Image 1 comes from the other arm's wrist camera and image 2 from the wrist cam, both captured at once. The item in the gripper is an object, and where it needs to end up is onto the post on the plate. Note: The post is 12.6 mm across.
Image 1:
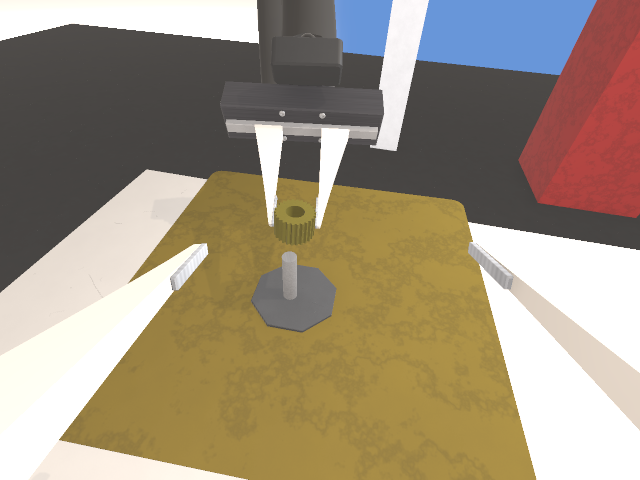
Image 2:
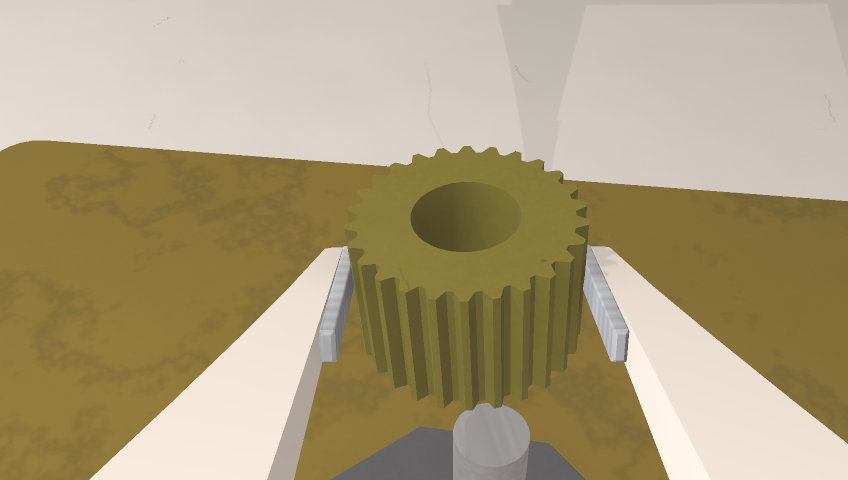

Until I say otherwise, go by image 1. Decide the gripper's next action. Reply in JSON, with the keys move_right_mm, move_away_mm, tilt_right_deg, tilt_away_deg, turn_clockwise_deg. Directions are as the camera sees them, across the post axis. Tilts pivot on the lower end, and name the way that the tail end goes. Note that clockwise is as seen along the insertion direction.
{"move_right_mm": -4.0, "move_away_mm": -0.2, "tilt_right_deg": -3, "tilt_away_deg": 0, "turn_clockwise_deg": 0}
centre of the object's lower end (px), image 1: (294, 231)
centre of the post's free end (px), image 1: (289, 256)
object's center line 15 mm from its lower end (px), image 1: (294, 216)
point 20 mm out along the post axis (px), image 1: (289, 238)
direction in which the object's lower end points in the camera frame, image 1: [-0.09, 0.74, 0.67]
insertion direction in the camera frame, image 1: [-0.05, 0.74, 0.67]
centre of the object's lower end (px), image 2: (470, 322)
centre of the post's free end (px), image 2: (491, 433)
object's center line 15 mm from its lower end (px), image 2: (466, 243)
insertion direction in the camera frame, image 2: [0.02, 0.76, 0.65]
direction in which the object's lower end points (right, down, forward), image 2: [0.06, 0.76, 0.65]
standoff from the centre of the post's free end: 26.9 mm
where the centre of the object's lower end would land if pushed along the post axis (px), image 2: (467, 436)
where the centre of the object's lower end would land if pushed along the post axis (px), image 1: (294, 256)

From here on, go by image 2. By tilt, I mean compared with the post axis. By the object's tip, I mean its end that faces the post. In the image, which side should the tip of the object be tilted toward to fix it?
Left

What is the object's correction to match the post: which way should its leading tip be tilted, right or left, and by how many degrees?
Left, 3 degrees
